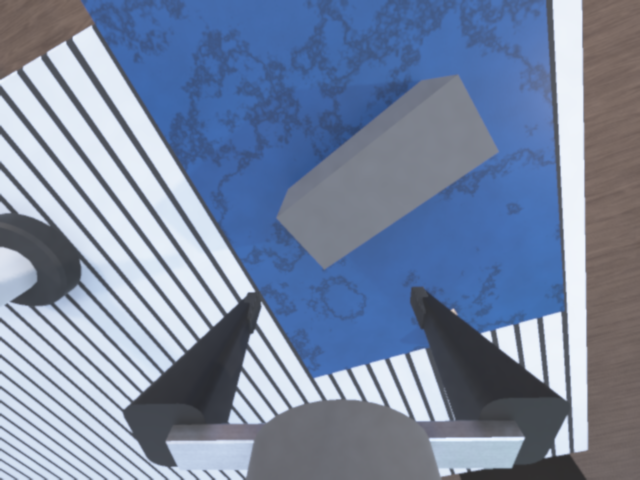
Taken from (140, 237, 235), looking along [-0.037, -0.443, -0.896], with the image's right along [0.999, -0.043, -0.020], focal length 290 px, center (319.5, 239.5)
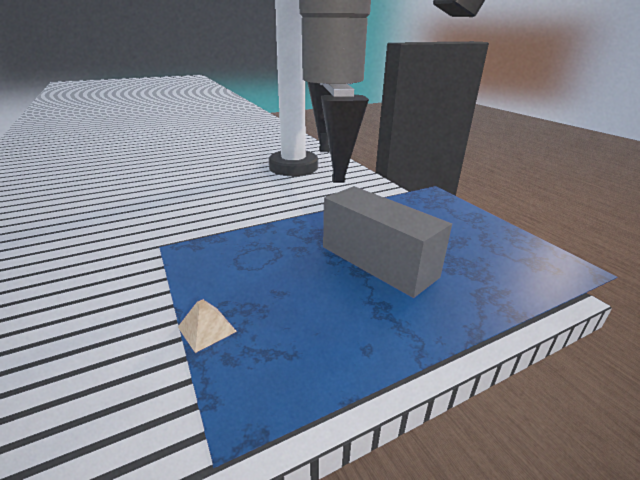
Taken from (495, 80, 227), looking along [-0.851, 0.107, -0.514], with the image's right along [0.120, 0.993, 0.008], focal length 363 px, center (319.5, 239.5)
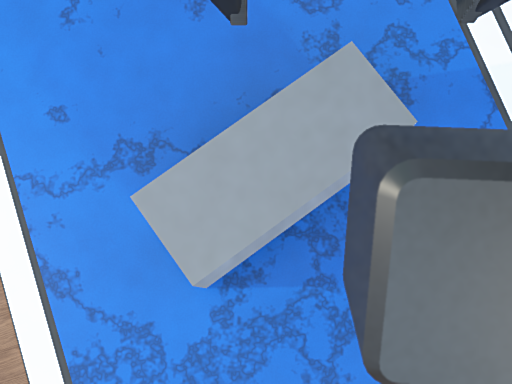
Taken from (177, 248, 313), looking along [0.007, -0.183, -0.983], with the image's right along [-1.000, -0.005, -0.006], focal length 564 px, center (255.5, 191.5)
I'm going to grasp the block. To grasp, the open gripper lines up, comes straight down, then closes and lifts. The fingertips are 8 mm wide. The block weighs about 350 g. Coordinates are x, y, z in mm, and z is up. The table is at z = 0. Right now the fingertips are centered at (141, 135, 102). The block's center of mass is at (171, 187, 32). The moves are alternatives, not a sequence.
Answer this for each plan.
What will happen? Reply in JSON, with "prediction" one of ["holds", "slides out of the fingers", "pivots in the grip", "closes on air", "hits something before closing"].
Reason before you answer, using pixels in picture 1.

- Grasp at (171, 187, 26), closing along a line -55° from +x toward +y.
Open fingertips: (338, 121) and (402, 215)
Their height above the table: 26 mm
Way in: clear.
The fingers overlap it by 37 mm from their tips.
Width at the pads: 48 mm
Once gripped, the pads press on it head-on.
Weight: about 350 g
Center of mass: (373, 174), 2 mm horizontally from the middle of where it's gripped
The pads can hold that.
Answer: {"prediction": "holds"}

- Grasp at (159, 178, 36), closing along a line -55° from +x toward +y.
Open fingertips: (320, 138) and (388, 232)
Their height above the table: 36 mm
Way in: clear.
The fingers overlap it by 27 mm from their tips.
Width at the pads: 48 mm
Once gripped, the pads press on it head-on.
Weight: about 350 g
Center of mass: (373, 174), 15 mm horizontally from the middle of where it's gripped
The pads can hold that.
Answer: {"prediction": "holds"}
